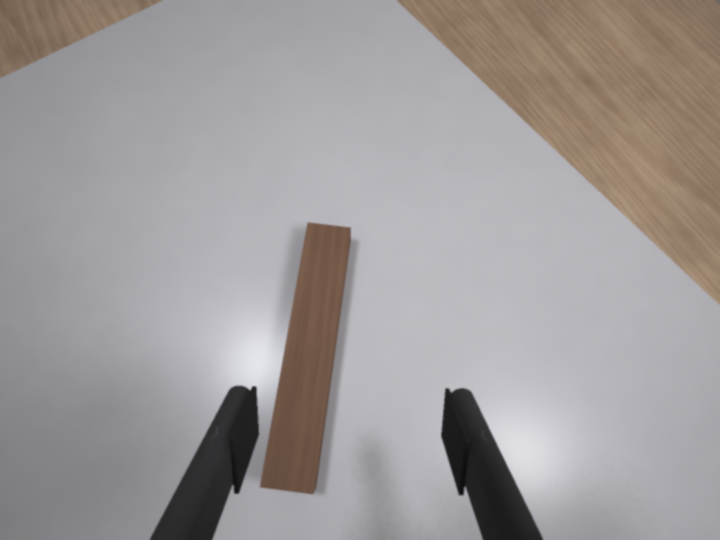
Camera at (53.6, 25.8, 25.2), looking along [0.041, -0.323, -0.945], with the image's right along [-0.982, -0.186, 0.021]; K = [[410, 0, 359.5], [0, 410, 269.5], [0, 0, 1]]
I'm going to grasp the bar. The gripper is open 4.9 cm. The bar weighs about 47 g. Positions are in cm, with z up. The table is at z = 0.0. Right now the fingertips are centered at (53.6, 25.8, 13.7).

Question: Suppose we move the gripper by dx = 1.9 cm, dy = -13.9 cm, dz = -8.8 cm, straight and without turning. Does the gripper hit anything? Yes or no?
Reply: No

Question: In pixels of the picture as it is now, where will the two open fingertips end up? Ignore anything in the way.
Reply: (323, 154) and (408, 155)

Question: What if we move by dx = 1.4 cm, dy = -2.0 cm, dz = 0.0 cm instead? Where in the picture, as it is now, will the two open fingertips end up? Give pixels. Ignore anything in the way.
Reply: (227, 326) and (401, 329)

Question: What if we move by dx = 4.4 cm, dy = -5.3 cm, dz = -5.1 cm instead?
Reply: (215, 261) and (330, 263)

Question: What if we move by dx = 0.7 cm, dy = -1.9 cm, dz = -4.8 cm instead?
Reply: (281, 355) and (406, 357)
